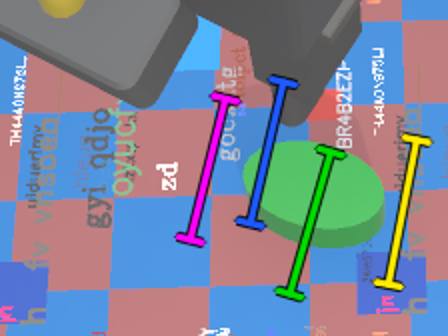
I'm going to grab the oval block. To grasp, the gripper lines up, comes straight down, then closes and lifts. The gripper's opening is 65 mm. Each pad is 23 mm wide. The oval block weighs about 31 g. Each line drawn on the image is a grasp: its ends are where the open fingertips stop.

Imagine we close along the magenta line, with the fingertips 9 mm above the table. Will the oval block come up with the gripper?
No
